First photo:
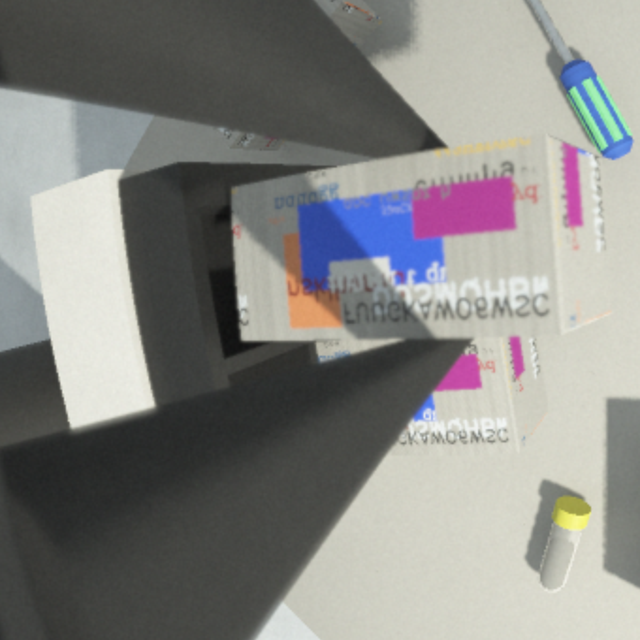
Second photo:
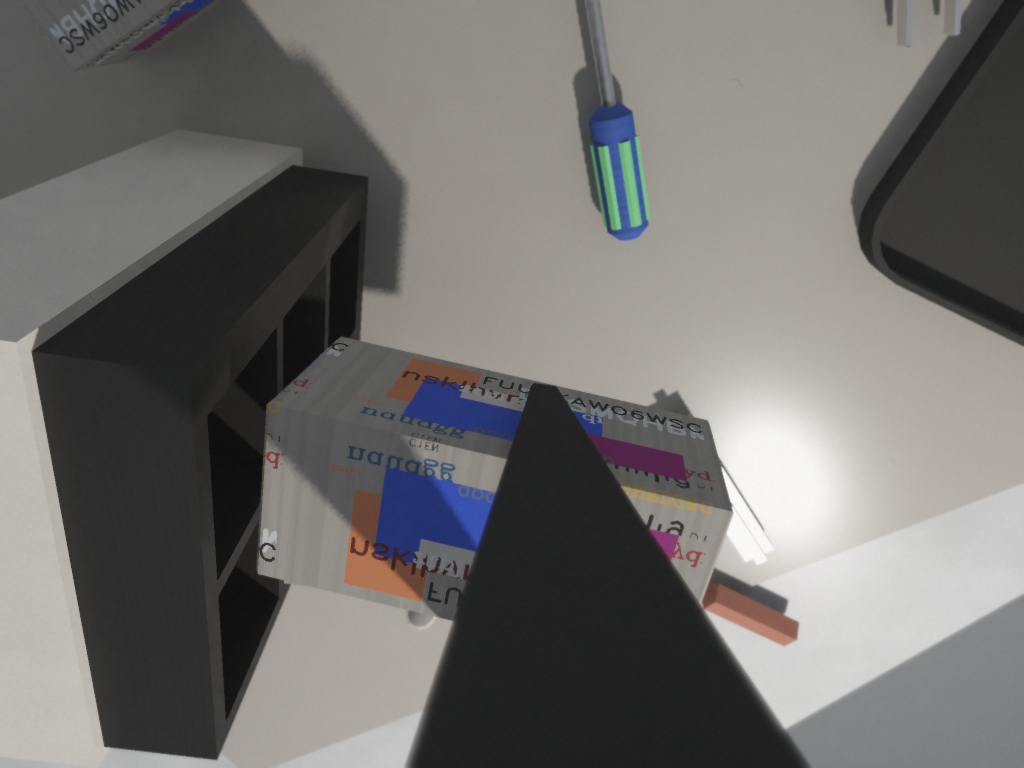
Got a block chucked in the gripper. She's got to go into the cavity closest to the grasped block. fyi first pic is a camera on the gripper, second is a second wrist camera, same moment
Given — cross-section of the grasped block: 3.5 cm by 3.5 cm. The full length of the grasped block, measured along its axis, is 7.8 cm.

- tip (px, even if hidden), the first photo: [283, 261]
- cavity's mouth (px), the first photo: [255, 274]
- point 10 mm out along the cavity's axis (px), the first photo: [285, 269]
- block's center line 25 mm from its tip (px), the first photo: [362, 254]
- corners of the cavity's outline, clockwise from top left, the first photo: [199, 206], [285, 201], [305, 329], [224, 359]
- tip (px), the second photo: [299, 447]
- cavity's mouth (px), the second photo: [248, 447]
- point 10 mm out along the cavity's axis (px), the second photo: [299, 454]
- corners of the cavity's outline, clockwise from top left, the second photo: [277, 326], [278, 469], [217, 581], [207, 415]
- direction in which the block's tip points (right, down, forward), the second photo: [-0.97, -0.22, 0.04]
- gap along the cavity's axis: 10.1 mm
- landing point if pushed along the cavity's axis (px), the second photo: [247, 439]
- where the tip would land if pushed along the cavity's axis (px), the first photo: [253, 266]
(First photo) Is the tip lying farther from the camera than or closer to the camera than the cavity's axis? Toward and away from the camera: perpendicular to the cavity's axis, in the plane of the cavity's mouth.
closer
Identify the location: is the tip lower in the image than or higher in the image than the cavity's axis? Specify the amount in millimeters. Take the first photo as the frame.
2.1 mm higher
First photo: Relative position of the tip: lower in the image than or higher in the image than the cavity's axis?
higher
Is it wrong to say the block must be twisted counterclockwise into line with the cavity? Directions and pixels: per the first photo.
No
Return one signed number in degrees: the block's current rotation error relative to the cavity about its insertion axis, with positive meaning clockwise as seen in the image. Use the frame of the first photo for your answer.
5.0
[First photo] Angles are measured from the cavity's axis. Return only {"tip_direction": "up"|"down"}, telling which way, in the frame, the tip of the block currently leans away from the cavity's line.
{"tip_direction": "up"}
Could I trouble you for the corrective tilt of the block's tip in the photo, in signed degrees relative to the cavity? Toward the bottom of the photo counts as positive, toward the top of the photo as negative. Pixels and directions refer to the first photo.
+2.1°
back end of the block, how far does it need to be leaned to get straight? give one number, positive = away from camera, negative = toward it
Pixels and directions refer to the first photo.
+6.3°
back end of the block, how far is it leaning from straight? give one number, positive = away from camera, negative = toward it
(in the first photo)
-6.3°
